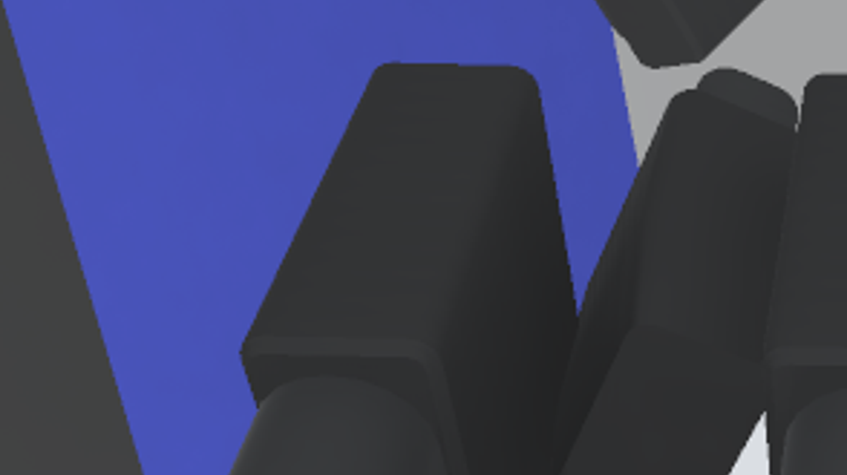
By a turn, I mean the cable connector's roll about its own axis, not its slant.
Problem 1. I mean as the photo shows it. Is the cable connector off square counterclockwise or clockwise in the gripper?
Clockwise
